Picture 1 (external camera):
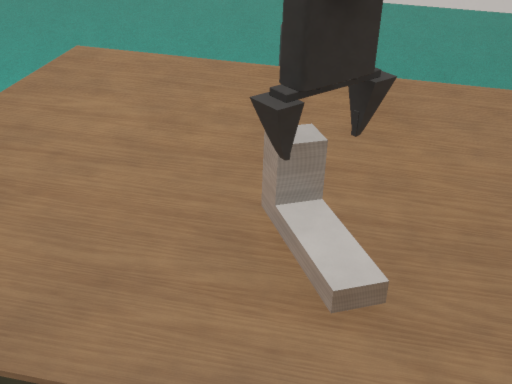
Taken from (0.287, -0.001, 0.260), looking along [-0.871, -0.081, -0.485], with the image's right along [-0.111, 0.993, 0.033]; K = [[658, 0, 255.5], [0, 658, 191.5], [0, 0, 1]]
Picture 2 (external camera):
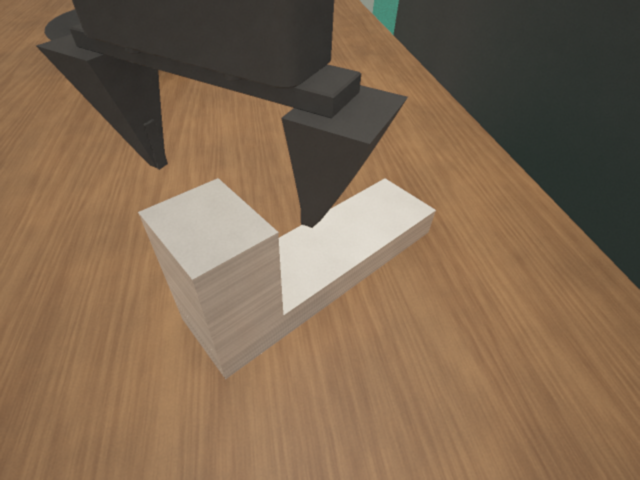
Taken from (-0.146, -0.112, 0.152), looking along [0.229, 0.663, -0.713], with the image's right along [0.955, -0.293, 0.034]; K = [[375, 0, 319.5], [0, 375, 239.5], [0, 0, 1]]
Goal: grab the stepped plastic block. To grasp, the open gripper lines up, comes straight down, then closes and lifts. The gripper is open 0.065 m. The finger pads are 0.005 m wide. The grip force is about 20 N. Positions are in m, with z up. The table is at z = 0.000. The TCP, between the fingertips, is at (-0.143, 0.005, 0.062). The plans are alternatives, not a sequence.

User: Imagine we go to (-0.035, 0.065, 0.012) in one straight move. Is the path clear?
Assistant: Yes.

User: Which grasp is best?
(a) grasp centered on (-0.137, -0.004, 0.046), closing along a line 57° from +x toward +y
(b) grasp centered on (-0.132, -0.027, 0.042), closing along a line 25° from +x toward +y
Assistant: (b)

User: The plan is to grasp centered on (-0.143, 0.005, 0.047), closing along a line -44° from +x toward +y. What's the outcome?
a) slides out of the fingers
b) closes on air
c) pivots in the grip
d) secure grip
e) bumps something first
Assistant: a

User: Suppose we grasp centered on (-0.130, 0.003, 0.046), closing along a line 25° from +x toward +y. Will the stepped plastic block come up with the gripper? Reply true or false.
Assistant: false

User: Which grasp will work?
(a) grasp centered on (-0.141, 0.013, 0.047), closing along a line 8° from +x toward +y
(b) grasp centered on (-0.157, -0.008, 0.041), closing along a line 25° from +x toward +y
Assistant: (b)

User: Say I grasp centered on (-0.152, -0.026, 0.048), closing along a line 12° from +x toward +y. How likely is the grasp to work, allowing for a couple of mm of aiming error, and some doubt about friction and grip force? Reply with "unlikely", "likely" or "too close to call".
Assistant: likely

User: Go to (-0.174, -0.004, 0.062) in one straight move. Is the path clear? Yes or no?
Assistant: No

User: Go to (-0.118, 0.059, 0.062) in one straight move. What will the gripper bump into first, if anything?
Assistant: Nothing

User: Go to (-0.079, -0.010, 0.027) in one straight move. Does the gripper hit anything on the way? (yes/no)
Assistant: no
